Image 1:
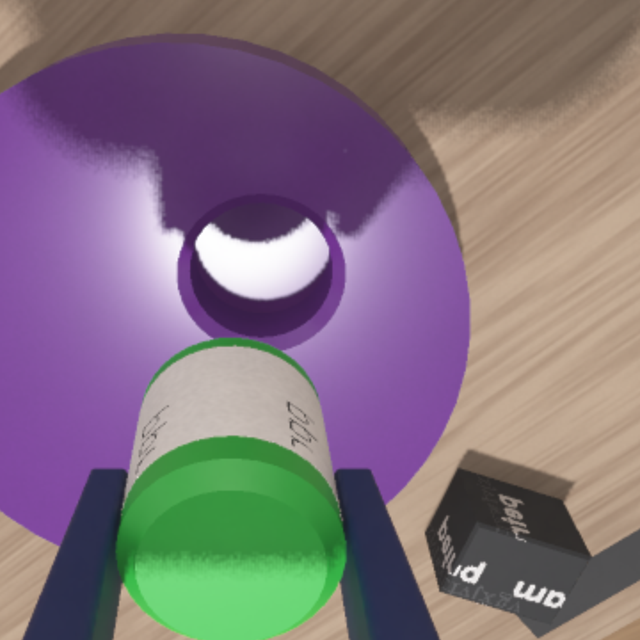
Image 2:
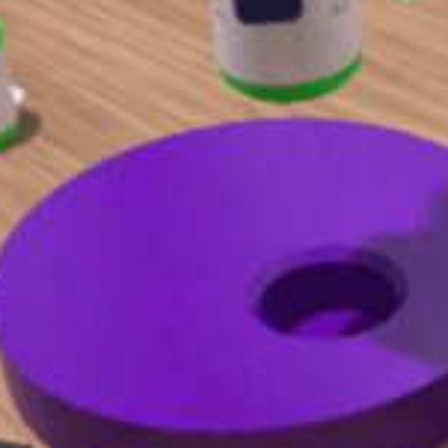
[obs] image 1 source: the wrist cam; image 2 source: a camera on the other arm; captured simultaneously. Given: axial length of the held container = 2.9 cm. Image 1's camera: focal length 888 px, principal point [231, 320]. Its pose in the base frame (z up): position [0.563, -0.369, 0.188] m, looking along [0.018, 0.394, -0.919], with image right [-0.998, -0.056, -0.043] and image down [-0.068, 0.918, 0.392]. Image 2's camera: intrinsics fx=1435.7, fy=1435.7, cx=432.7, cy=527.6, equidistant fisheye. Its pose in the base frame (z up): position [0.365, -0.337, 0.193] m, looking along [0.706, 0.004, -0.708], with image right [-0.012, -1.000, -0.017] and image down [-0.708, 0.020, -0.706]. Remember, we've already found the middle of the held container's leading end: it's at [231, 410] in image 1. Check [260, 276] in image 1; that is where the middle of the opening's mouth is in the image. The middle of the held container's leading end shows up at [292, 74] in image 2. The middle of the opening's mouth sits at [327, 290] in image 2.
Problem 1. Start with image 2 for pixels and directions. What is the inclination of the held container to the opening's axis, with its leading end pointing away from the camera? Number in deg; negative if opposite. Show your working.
Leading end at [292, 74]
10 mm back along its center line: [286, 17]
If it were straight, that would be at [287, 16]
The difference has a component of 1.1 px closer to the camera
At about 2.69 px/mm, that's 1.1 / 2.69 = 0.4 mm
Its tail end leans asin(0.4 / 10) = 2° that way, so its leading end points farther from the camera
=> 2

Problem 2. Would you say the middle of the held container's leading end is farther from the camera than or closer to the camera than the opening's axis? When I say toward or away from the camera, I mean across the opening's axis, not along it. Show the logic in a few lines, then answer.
Image 2: leading end at [292, 74], opening at [327, 290]
Image 1: leading end at [231, 410], opening at [260, 276]
Let g be the gap along the axis, d the offset away from image 2's camera, and s the offset to the right in image 2
s ≈ -2.9 mm
In image 2 it looks 34.0 mm out along the axis: 0.82 g + 0.58 d = 34.0
In image 1 it looks -3.1 mm across the axis (right is positive): -1.0 d - 0.06 s = -3.1
Solving: g = 39.1 mm, d = 3.3 mm
=> Farther

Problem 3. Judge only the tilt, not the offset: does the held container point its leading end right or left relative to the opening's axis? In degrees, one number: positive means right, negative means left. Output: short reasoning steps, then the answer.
Leading end at [292, 74]
10 mm back along its center line: [286, 17]
If it were straight, that would be at [287, 16]
The difference has a component of 1.4 px left
At about 6.66 px/mm, that's 1.4 / 6.66 = 0.2 mm
Its tail end leans asin(0.2 / 10) = 1° that way, so its leading end points right
=> 1

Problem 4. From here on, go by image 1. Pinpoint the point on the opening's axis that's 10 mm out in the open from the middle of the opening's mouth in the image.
[260, 299]

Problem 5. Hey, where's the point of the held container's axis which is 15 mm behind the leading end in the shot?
[231, 480]

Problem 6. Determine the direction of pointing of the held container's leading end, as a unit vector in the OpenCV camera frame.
[0.00, -0.41, 0.91]

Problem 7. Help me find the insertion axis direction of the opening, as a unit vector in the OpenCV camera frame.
[0.04, -0.39, 0.92]

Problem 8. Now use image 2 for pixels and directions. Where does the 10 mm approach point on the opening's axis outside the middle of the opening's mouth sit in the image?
[323, 241]

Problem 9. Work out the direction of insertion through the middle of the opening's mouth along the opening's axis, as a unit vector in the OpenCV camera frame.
[0.02, 0.71, 0.71]

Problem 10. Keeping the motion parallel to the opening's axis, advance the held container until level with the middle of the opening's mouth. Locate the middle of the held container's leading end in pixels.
[309, 281]

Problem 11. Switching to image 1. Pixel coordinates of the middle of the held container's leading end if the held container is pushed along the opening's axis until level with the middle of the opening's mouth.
[241, 293]

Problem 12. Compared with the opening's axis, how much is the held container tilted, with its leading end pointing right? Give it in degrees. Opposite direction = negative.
-3

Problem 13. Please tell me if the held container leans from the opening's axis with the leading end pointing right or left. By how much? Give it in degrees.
3° left
